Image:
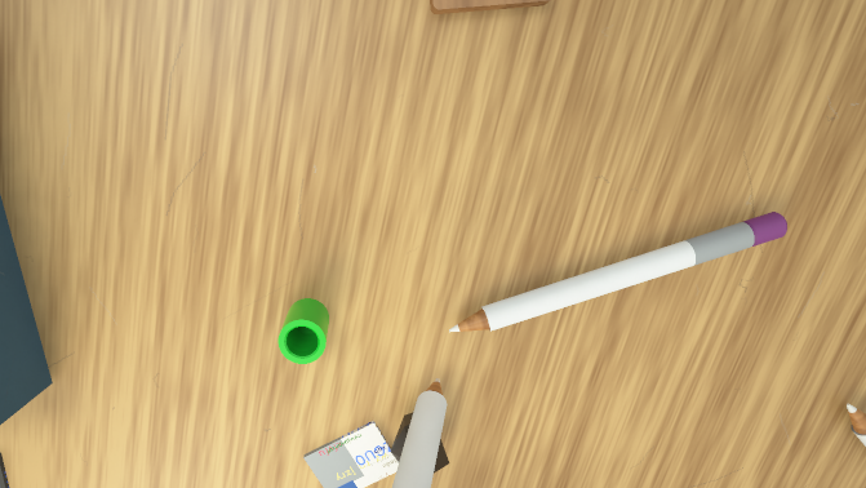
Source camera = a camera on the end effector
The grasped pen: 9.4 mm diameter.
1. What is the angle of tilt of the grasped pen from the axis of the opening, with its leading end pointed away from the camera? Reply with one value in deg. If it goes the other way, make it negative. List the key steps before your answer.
If it were straight, the grasped pen would be seen about 27° from end-on
It's seen about 34° from end-on
Its back end leans 34 - 27 = 7° farther from the camera, so its leading end points closer to the camera
Answer: -7
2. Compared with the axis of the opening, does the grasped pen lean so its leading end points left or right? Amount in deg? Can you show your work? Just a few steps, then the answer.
Leading end at (437,379)
30 mm back along its center line: (423,436)
If it were straight, that would be at (453,425)
The difference has a component of 29.4 px left
At about 3.54 px/mm, that's 29.4 / 3.54 = 8.3 mm
Its back end leans asin(8.3 / 30) = 16° that way, so its leading end points right
Answer: Right, 16°
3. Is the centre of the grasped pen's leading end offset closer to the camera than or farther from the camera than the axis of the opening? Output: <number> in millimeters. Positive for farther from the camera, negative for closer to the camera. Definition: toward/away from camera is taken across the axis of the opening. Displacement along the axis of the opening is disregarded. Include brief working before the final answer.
Leading end at (437,379), opening at (302,342)
Gap along the axis ≈ 0.3 mm
Pushed straight in, it lands at (437,378)
Its miss has a component of 45.9 px farther from the camera
Scale that way ≈ 2.81 px/mm
Offset = 45.9 / 2.81 = 16.3 mm
Answer: 16.3
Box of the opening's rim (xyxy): [286, 327, 318, 357]
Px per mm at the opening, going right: 3.1
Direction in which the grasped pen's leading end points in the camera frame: [0.24, -0.43, 0.87]
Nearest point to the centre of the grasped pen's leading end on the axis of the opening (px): (302,342)
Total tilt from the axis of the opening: 18°
